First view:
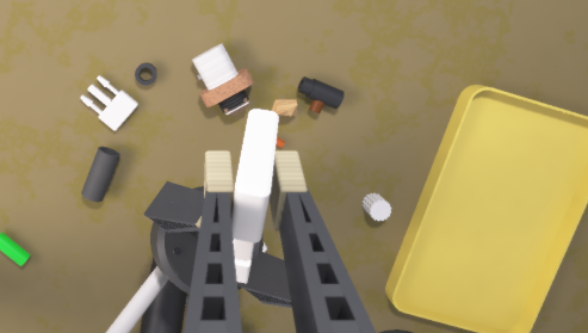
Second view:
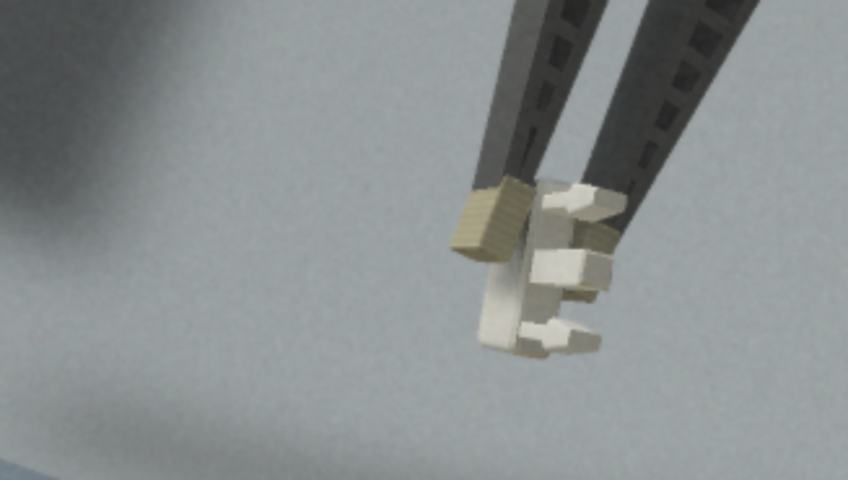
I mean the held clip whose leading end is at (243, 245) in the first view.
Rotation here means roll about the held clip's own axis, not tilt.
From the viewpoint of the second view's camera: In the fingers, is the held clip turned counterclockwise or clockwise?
Counterclockwise
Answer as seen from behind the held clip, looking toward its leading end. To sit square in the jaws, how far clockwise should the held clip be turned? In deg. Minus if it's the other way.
-12
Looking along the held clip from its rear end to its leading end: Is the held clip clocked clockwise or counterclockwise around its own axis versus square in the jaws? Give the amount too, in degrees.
Clockwise, 12 degrees
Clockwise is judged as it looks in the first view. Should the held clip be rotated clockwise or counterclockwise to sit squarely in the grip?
Counterclockwise
